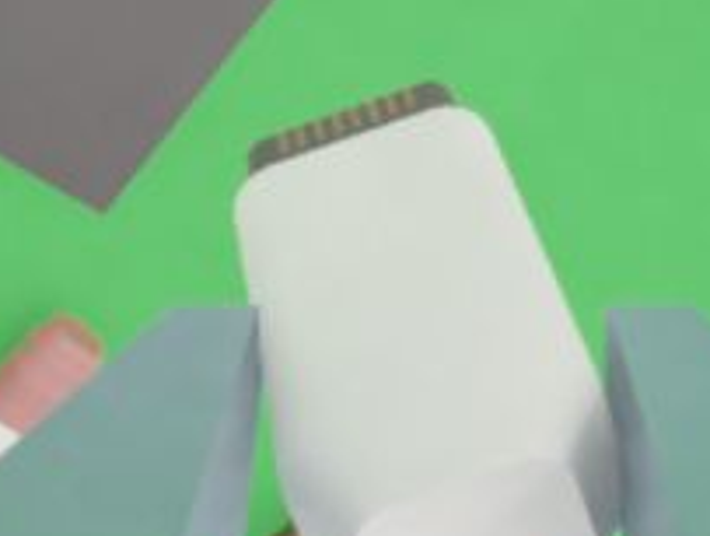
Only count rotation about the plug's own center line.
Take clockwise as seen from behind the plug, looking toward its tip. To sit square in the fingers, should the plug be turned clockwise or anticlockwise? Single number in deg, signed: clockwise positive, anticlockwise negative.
18

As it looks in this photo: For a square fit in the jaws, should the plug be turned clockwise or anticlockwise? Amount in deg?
clockwise, 18°

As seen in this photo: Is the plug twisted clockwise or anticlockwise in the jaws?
anticlockwise
